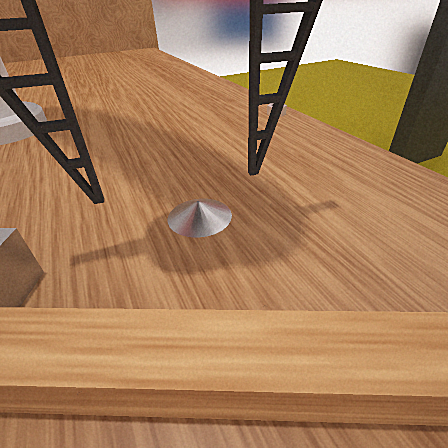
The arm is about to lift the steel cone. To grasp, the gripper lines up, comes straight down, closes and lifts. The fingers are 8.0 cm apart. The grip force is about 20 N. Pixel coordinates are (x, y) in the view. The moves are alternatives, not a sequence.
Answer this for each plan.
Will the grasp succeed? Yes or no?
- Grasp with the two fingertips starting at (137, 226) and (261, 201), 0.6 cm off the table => No
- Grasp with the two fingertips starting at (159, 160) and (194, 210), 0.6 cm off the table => No
